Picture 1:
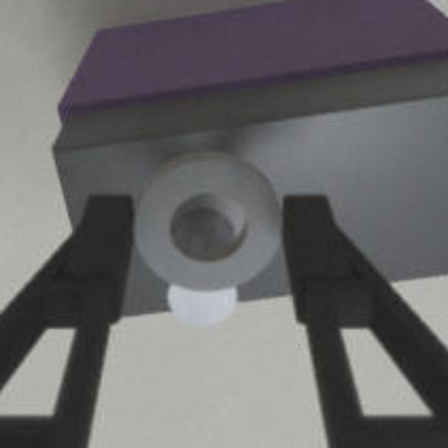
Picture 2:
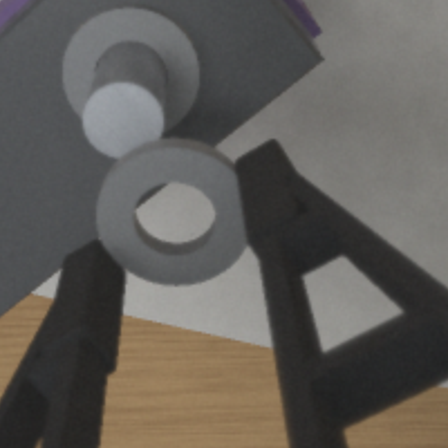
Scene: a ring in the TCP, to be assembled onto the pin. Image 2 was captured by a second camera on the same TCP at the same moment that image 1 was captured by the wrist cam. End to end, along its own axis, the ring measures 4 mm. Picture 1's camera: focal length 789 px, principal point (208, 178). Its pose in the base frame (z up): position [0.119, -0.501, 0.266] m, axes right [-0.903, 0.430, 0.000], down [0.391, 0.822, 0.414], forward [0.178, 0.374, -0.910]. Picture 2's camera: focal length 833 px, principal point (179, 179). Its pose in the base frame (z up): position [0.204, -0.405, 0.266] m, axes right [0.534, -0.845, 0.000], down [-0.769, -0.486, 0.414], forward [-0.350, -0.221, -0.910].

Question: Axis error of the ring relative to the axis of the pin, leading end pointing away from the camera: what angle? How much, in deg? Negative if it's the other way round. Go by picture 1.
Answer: 0.2
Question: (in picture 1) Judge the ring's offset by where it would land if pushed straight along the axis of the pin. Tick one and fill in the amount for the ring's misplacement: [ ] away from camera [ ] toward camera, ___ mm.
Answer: Toward camera, 18.3 mm
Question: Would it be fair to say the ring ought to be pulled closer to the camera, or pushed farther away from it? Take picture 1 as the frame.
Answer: pushed
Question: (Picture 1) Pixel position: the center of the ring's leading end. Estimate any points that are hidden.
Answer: (207, 217)
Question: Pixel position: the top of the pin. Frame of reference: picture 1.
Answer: (202, 297)
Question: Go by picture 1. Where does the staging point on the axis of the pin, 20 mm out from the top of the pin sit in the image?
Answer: (201, 360)
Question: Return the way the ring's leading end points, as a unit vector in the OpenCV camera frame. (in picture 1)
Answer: [-0.05, -0.41, 0.91]
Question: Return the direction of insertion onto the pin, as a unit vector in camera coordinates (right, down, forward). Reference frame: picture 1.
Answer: [0.00, -0.41, 0.91]
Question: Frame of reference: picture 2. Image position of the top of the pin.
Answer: (123, 121)
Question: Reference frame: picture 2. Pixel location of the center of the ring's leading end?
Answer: (175, 207)
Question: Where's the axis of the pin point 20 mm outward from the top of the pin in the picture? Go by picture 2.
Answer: (114, 168)
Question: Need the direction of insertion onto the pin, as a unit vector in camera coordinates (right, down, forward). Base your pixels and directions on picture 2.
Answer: [0.00, -0.41, 0.91]
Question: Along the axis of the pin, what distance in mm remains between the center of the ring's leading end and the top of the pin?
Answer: 0.9 mm
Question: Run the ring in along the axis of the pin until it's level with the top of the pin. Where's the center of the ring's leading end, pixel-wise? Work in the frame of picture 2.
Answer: (175, 205)
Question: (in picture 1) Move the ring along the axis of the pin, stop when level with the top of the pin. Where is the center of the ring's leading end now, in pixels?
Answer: (207, 215)
